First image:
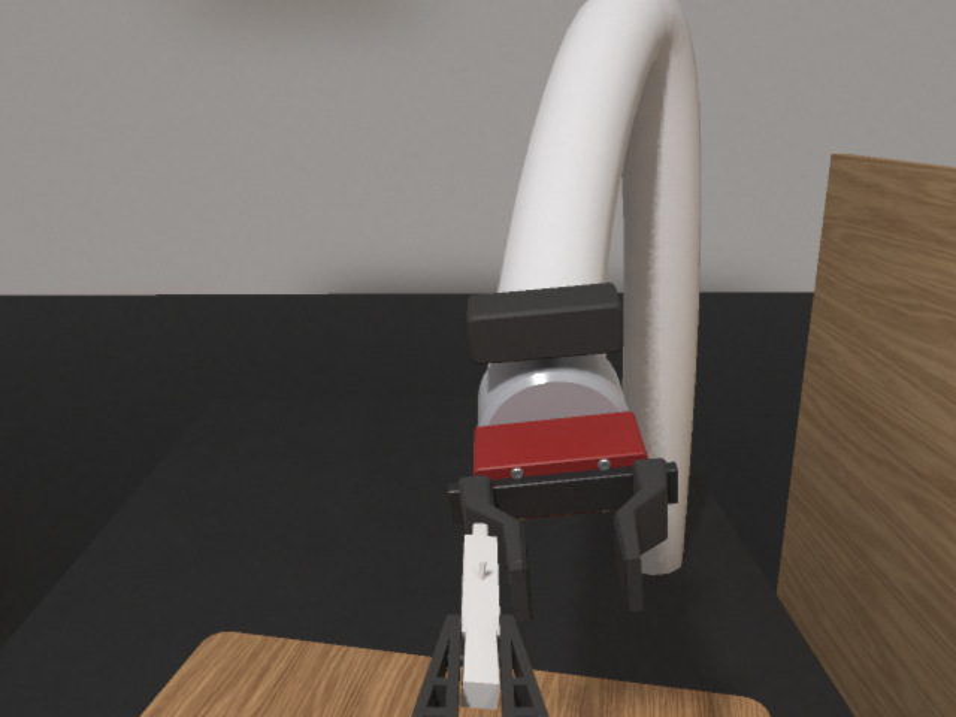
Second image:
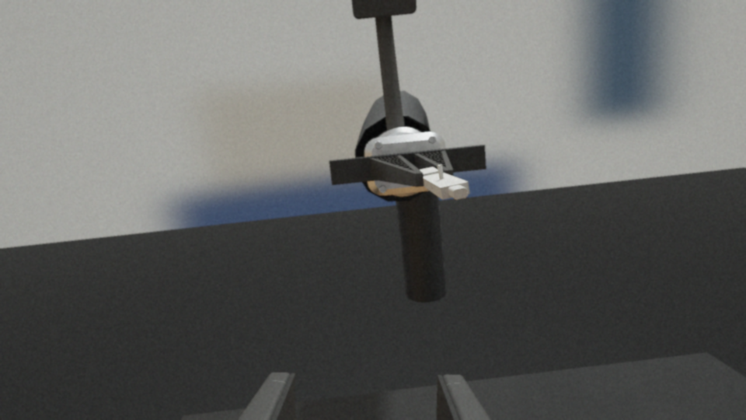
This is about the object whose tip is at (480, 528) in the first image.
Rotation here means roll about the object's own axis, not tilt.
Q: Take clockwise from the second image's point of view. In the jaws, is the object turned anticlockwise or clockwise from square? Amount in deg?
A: 6 deg anticlockwise
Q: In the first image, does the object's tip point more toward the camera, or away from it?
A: away
